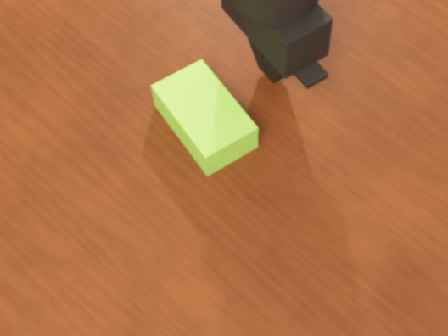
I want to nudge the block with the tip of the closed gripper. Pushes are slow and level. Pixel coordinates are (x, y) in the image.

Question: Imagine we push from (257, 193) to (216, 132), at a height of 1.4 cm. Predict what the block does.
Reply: It slides along with almost no turn.
